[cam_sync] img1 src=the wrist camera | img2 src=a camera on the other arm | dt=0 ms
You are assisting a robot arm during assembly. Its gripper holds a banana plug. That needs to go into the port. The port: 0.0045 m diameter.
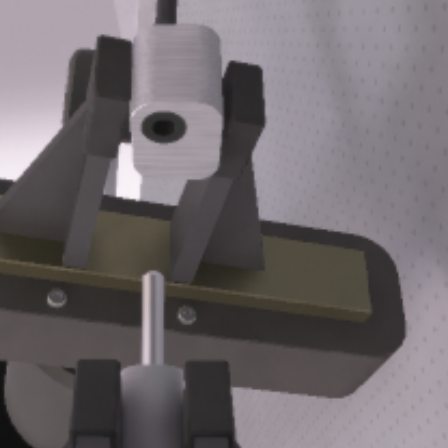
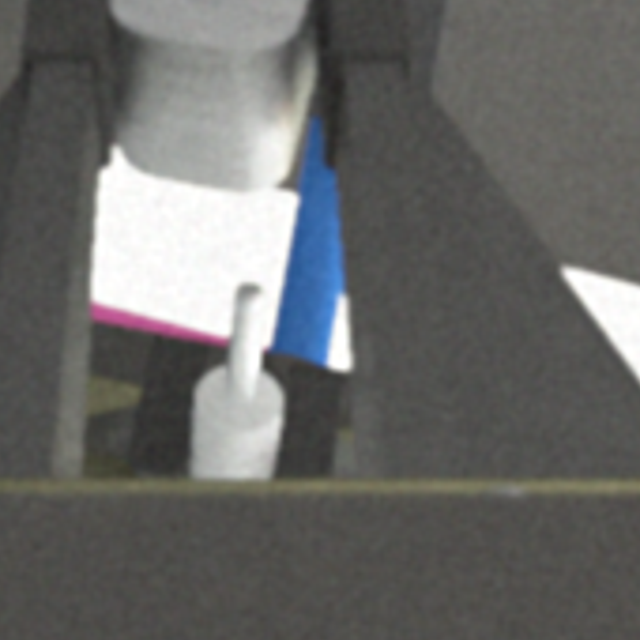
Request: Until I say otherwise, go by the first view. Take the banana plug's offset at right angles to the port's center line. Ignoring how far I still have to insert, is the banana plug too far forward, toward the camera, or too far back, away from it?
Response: It's too far back.
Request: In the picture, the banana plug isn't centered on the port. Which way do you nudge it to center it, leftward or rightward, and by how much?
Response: Rightward, 2 mm
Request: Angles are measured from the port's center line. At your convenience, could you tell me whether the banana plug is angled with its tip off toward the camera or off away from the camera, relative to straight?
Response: Toward
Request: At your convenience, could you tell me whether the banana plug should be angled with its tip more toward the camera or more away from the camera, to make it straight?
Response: Away
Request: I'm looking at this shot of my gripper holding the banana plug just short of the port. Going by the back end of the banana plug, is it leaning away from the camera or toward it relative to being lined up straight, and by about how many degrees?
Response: Away from the camera, 11°
